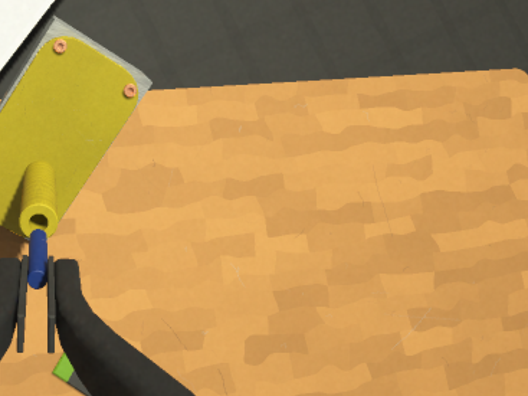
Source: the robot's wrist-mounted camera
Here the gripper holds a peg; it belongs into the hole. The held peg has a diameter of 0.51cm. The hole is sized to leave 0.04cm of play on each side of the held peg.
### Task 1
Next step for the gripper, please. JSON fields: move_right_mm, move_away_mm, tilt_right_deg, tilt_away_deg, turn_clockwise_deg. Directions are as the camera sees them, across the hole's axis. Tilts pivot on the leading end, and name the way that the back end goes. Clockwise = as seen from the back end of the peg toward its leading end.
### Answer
{"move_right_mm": 0.0, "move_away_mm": -0.1, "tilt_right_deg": 0, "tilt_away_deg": 0, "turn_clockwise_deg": 0}
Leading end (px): [38, 236]
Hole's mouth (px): [38, 222]
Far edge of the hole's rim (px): [38, 232]
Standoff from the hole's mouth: 10.9 mm
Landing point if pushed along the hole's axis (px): [38, 222]
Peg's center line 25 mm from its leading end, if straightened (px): [37, 275]
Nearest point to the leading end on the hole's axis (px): [38, 236]
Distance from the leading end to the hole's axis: 0.1 mm
